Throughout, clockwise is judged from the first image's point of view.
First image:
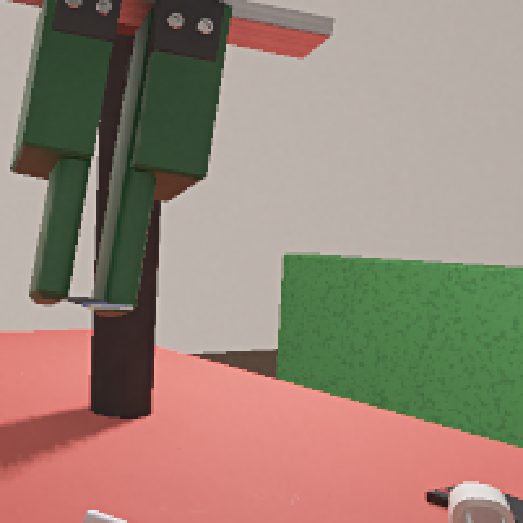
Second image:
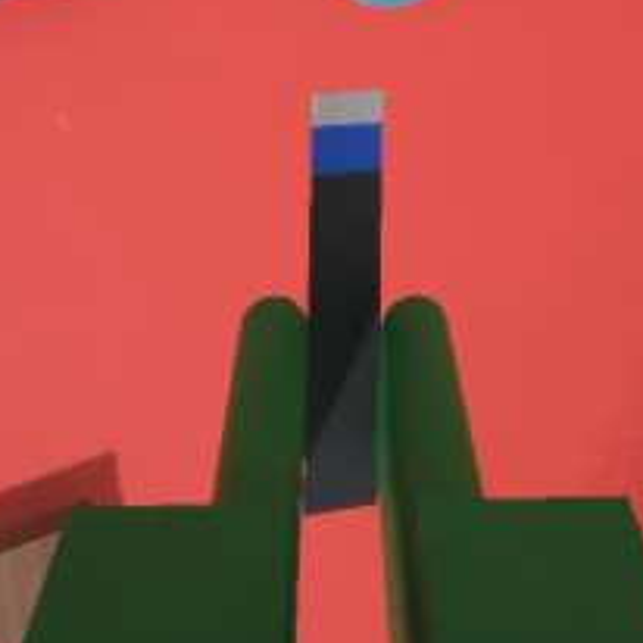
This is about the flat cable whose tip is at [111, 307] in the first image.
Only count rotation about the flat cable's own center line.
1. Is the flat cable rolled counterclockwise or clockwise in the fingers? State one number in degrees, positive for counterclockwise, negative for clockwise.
10
